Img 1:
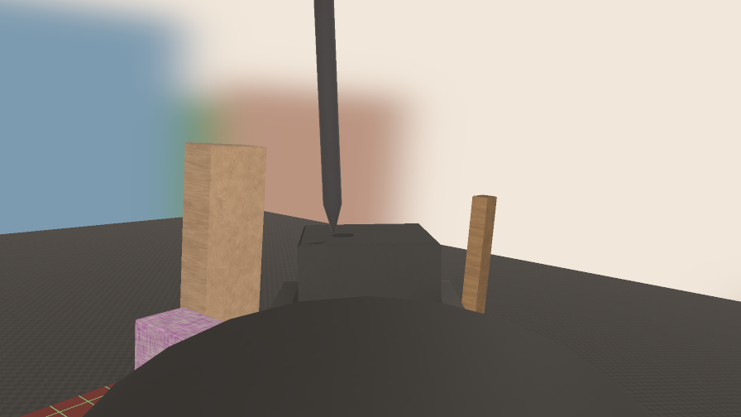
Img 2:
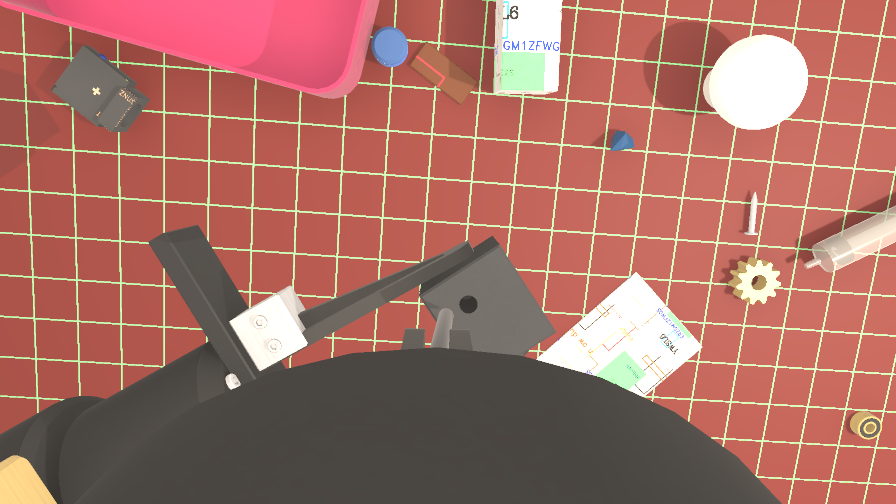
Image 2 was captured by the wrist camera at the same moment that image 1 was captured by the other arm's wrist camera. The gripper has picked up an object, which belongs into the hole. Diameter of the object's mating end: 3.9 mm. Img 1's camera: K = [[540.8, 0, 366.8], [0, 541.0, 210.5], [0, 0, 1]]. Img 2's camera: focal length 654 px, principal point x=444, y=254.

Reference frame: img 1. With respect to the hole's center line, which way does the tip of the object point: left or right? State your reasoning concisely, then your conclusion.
Tip at x=333, y=232
30 mm back along its center line: x=327, y=81
If it were straight, that would be at x=331, y=81
The difference has a component of 4.5 px left
At about 5.11 px/mm, that's 4.5 / 5.11 = 0.9 mm
Its tail end leans asin(0.9 / 30) = 2° that way, so its tip points right
So: right
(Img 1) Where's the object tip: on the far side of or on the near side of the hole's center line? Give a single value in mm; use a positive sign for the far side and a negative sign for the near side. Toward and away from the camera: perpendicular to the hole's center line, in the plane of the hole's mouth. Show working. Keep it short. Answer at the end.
Tip at x=333, y=232, hole at x=342, y=235
Gap along the axis ≈ 1.7 mm
Pushed straight in, it lands at x=333, y=240
Its miss has a component of 4.8 px to the near side
Scale that way ≈ 0.85 px/mm
Offset = 4.8 / 0.85 = 5.6 mm
So: -5.6
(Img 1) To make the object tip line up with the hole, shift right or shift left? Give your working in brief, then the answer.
Tip at x=333, y=232, hole at x=342, y=235
Gap along the axis ≈ 1.7 mm
Pushed straight in, it lands at x=333, y=240
Its miss has a component of 9.0 px left
Scale that way ≈ 4.76 px/mm
Offset = 9.0 / 4.76 = 1.9 mm
So: right
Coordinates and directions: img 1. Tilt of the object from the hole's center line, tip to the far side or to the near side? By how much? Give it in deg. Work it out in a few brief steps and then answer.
Tip at x=333, y=232
30 mm back along its center line: x=327, y=81
If it were straight, that would be at x=331, y=81
The difference has a component of 0.6 px to the near side
At about 0.55 px/mm, that's 0.6 / 0.55 = 1.1 mm
Its tail end leans asin(1.1 / 30) = 2° that way, so its tip points to the far side
So: far side, 2 deg
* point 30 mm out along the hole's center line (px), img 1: x=341, y=93
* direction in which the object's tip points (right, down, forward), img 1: [0.03, 0.99, 0.17]
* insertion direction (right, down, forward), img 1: [0.00, 0.99, 0.13]
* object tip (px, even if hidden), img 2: x=446, y=311
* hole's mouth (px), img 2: x=468, y=304
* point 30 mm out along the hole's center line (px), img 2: x=473, y=330
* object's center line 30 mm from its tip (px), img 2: x=441, y=338
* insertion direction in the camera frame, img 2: [0.00, -0.12, 0.99]
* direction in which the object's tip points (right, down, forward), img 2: [0.04, -0.11, 0.99]
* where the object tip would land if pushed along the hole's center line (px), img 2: x=446, y=309
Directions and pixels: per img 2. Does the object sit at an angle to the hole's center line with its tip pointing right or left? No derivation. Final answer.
right
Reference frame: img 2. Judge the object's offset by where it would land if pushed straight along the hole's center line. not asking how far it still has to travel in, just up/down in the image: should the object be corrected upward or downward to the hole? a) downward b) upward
b
